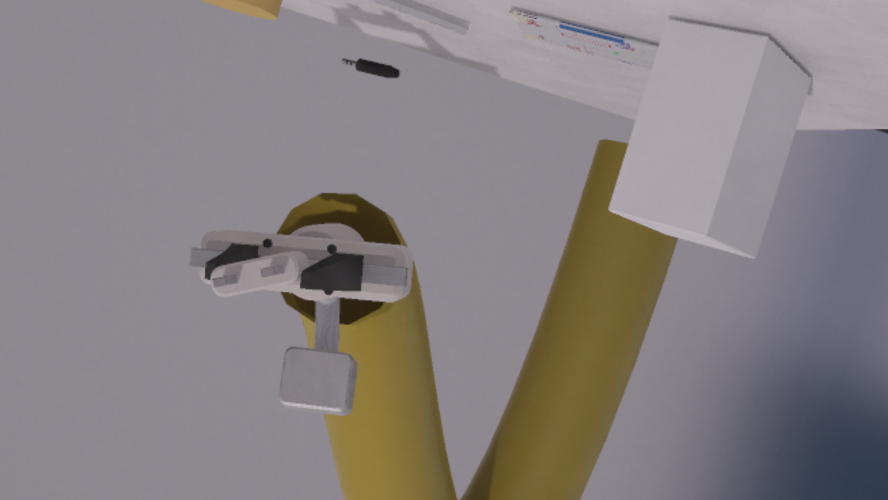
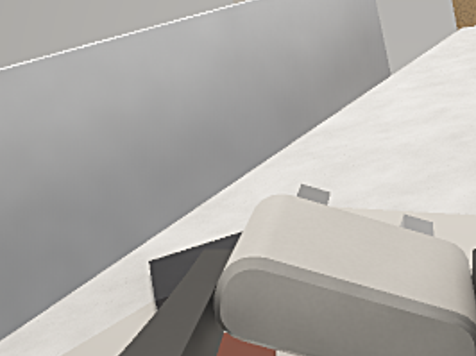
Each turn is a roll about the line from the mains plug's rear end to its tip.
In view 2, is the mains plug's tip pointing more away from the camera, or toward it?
Away
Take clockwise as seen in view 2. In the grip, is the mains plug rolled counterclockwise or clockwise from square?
Clockwise
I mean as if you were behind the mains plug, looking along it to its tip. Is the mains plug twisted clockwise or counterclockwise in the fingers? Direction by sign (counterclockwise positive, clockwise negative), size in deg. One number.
-17
